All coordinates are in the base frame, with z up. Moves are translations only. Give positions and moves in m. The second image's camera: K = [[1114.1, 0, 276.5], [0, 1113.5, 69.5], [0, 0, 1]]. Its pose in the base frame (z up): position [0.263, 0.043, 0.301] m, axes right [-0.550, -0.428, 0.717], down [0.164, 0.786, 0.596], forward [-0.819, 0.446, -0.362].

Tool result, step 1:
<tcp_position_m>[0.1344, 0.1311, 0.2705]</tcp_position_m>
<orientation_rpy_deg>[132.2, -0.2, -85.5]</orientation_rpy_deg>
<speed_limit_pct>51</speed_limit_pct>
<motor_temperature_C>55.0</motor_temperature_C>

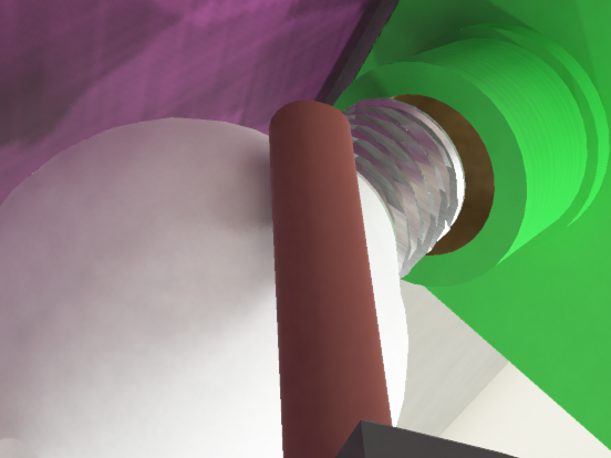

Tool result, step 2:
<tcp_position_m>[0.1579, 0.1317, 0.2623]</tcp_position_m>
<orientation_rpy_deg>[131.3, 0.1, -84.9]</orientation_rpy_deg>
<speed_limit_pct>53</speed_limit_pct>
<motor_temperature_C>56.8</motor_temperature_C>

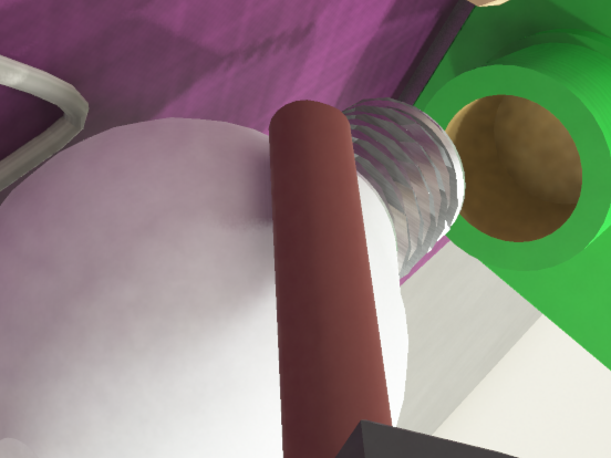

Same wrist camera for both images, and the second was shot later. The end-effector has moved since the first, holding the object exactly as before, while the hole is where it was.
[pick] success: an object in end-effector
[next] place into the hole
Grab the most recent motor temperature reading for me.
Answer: 56.8 C

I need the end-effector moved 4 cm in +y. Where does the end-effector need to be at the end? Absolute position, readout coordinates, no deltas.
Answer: [0.1579, 0.1717, 0.2623]

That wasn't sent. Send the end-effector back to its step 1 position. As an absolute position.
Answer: [0.1344, 0.1311, 0.2705]
